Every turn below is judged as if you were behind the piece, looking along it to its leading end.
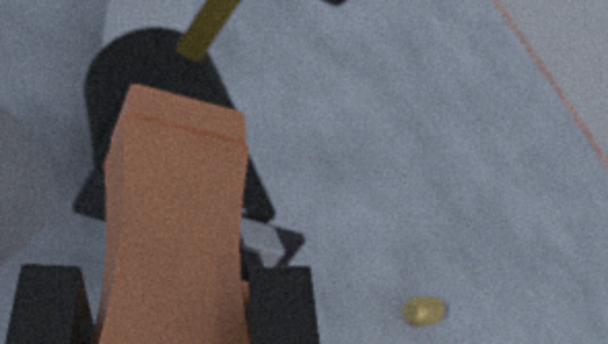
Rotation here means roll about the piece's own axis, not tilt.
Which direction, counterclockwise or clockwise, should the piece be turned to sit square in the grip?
Counterclockwise
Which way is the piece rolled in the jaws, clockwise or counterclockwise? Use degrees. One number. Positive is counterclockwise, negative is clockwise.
-19.9
